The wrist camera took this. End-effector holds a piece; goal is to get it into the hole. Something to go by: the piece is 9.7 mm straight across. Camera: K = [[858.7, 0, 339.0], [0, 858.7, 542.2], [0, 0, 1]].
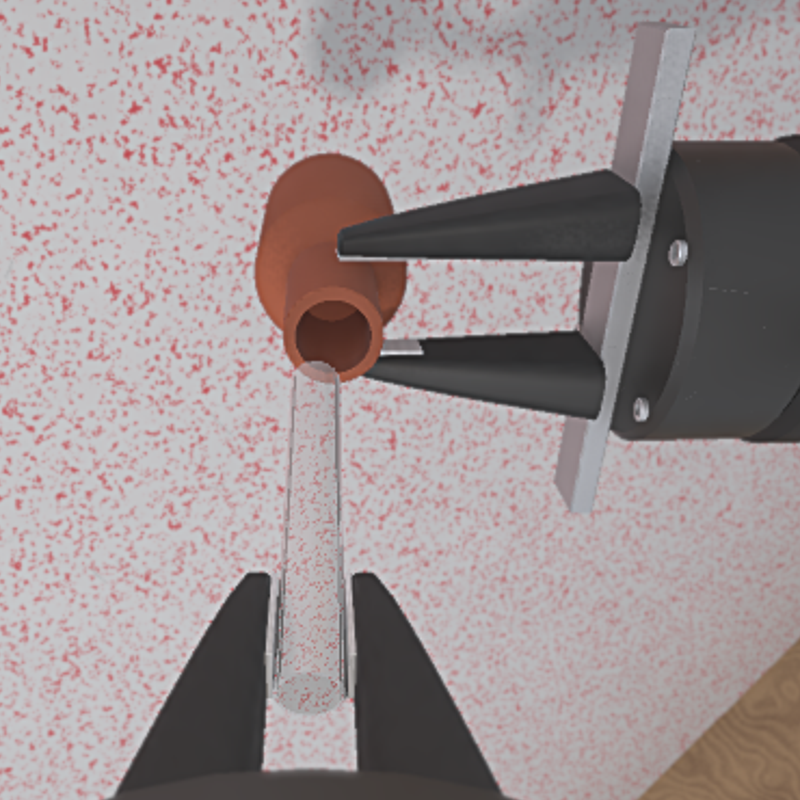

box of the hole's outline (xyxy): [295, 300, 371, 372]
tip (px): (315, 382)
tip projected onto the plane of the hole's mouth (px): (315, 357)
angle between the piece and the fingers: 12 deg
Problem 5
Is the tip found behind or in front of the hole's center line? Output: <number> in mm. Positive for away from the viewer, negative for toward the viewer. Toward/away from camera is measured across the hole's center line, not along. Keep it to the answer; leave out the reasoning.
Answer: +4.2
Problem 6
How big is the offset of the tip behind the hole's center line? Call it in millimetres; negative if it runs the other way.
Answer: +4.2
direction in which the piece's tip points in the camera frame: [-0.01, -0.68, 0.74]
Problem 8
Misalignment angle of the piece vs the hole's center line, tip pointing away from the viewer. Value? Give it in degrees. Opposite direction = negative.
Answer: -7
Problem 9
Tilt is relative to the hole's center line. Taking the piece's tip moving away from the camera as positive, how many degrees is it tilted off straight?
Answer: -7°
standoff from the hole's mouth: 12.5 mm
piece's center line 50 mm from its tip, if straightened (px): (314, 526)
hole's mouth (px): (333, 337)
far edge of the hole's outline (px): (333, 373)
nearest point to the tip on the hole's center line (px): (334, 362)
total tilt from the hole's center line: 7 deg
